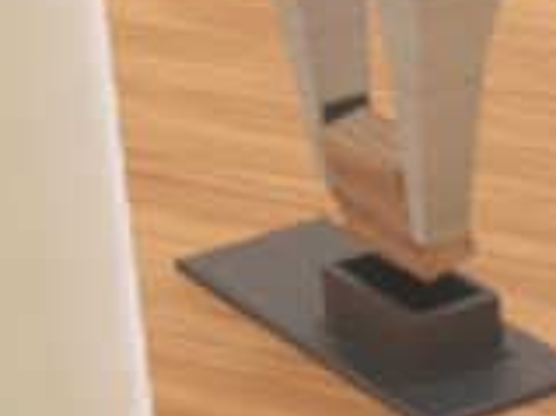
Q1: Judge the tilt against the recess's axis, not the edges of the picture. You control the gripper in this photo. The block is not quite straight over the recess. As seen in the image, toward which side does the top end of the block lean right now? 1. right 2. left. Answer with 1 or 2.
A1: 2
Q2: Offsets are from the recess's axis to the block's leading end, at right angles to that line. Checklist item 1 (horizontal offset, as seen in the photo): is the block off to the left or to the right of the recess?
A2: Right
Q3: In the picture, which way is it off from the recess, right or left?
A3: right
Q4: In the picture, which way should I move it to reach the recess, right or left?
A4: left
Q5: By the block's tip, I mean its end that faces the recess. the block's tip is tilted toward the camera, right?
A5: no
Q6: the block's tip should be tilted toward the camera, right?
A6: yes
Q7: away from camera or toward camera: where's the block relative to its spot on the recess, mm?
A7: away from camera, 3.2 mm
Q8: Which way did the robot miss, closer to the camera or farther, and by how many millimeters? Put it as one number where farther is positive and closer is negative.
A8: +3.2 mm
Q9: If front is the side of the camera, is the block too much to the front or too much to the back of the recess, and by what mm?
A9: Too much to the back, 3.2 mm.
